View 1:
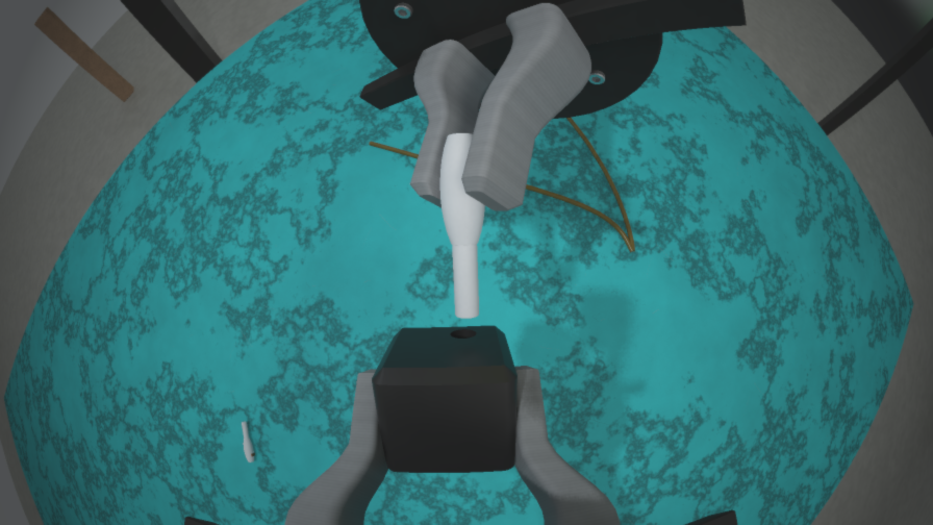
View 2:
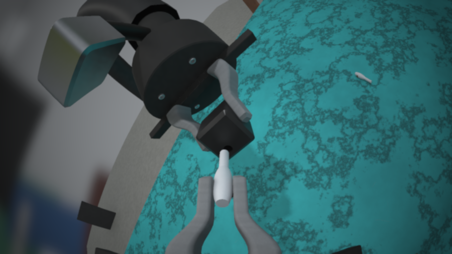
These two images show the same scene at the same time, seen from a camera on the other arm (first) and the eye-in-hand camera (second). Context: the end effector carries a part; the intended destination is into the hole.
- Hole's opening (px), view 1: (463, 333)
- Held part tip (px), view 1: (467, 314)
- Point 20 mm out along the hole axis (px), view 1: (459, 247)
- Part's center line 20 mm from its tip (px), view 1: (463, 224)
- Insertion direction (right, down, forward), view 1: [0.03, 0.99, 0.15]
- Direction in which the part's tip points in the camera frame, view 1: [0.03, 0.99, 0.15]
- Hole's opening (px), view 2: (227, 149)
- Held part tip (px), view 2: (224, 153)
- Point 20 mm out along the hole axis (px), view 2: (227, 169)
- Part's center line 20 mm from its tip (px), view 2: (223, 174)
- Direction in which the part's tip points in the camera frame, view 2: [0.01, -0.41, 0.91]
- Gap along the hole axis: 5 mm
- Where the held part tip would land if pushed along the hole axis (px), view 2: (224, 148)
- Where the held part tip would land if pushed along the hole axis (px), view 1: (468, 336)

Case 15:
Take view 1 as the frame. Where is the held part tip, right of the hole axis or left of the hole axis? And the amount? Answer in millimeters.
1 mm right

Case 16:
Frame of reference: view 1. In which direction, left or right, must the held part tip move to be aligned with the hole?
Left

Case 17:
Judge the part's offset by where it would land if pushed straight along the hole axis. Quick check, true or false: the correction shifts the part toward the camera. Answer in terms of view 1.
False

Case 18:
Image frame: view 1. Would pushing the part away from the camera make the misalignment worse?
No
